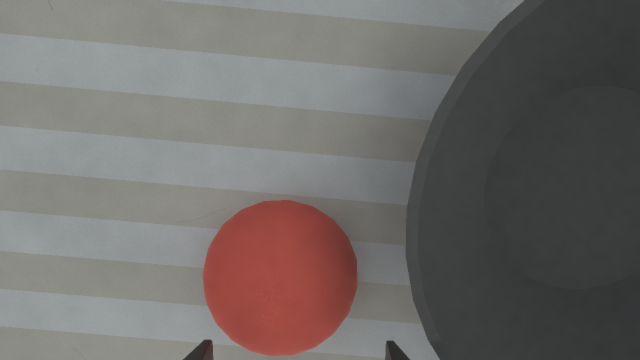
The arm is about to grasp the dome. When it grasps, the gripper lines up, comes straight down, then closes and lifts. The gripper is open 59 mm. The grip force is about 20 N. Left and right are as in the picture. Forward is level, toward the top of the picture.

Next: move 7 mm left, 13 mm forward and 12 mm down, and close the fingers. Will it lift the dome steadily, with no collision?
No
